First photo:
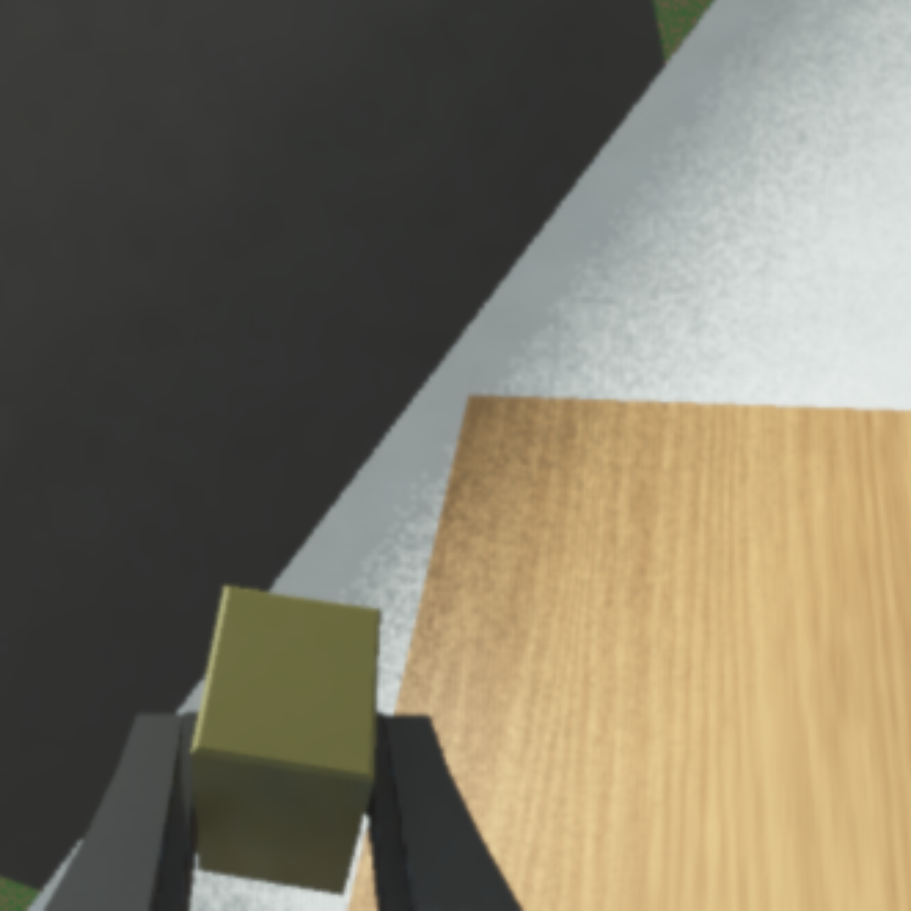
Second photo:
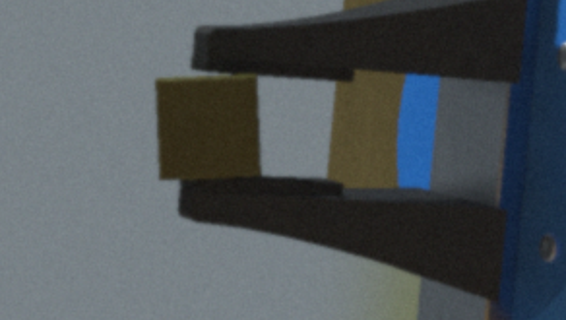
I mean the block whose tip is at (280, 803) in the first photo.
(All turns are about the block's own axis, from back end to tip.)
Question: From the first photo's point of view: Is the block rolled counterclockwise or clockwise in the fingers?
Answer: clockwise

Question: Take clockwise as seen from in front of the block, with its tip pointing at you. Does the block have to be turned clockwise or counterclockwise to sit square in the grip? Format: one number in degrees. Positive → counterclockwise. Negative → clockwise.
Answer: -7.6

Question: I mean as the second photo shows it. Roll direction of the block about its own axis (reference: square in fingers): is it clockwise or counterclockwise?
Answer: counterclockwise
